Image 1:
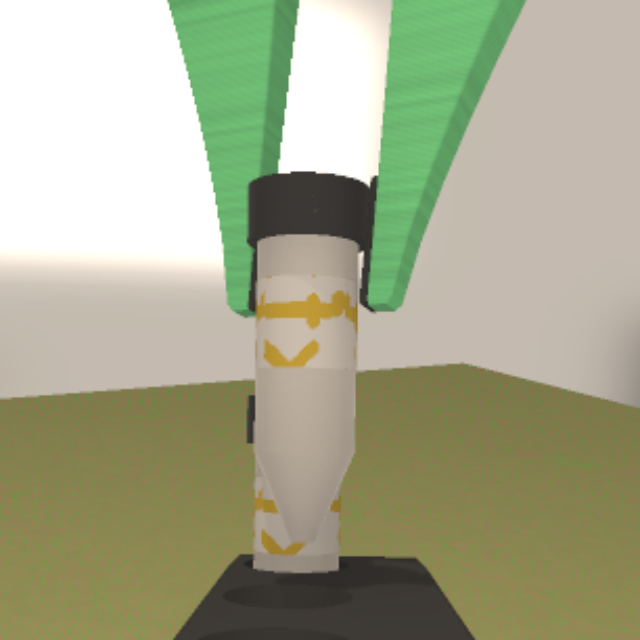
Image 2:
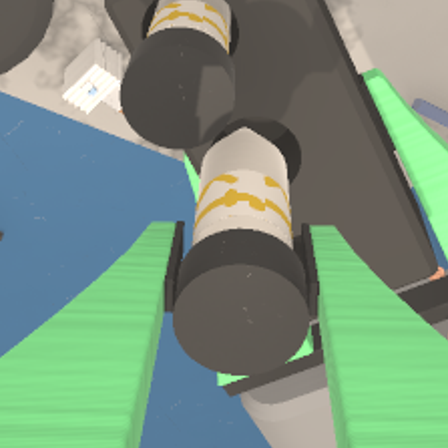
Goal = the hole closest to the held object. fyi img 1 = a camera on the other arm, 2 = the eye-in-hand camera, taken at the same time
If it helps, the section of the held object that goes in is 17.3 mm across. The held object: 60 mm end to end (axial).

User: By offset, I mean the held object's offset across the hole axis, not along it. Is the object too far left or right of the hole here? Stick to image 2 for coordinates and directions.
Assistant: left
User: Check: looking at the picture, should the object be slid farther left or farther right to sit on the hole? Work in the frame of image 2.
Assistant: Farther right
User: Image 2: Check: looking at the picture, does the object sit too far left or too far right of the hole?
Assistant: Too far left
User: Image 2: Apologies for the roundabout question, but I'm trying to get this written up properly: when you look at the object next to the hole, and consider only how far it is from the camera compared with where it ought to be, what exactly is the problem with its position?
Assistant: It's too close to the camera
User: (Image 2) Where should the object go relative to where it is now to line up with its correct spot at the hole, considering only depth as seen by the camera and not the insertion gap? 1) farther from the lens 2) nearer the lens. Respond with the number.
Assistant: 1
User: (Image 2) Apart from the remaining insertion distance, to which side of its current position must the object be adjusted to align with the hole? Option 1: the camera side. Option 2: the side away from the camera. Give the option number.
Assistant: 2
